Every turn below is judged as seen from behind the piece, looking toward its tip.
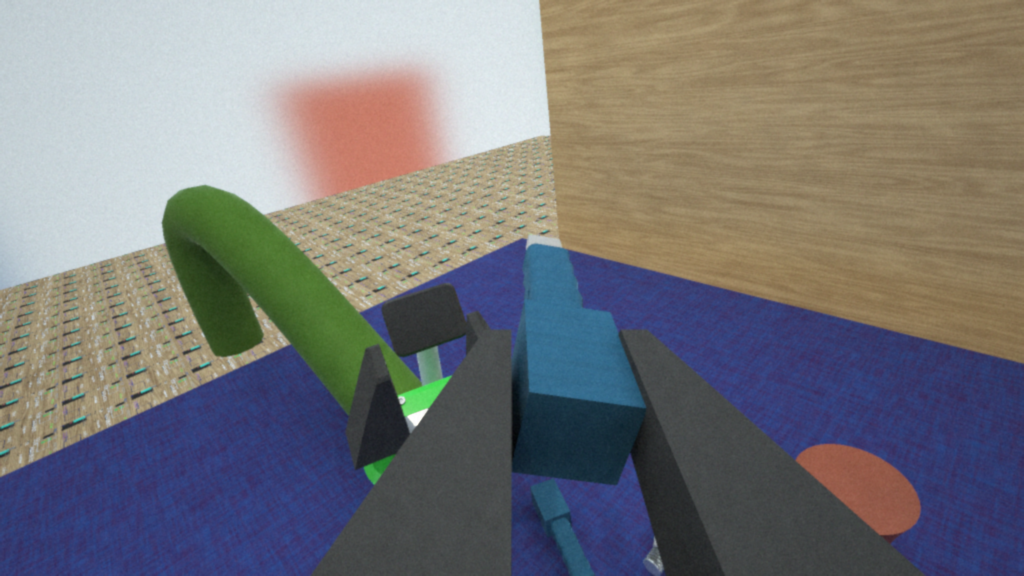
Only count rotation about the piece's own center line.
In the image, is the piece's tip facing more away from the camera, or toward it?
Away

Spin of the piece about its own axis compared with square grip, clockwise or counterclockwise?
Clockwise

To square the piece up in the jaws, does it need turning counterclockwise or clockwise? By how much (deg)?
Counterclockwise, 10°
